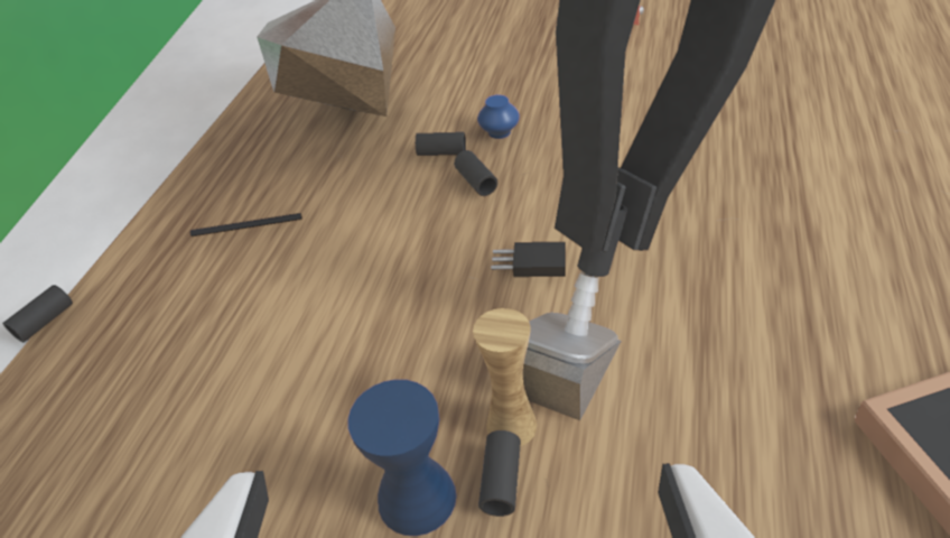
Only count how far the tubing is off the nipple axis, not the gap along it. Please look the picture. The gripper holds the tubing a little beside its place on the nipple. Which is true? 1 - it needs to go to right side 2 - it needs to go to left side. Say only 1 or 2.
2

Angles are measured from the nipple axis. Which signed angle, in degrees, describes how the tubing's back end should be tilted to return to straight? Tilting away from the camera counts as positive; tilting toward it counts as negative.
+10°
